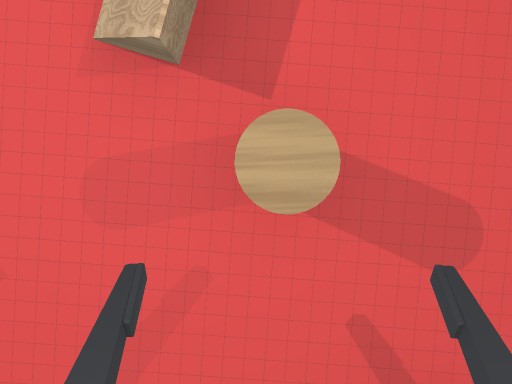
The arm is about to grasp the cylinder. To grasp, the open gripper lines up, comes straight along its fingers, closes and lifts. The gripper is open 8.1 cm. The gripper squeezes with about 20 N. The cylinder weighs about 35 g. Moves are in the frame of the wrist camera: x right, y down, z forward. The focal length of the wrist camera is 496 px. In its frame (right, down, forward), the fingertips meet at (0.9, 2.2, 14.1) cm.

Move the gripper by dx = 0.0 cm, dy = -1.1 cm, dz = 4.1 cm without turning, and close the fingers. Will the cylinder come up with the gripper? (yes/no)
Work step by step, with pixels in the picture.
Open fingertips: (170, 221) and (390, 222)
Their height above the table: 4.2 cm
Way in: clear.
Between the pads: nothing. They close 0.5 cm to the side of it.
Answer: no
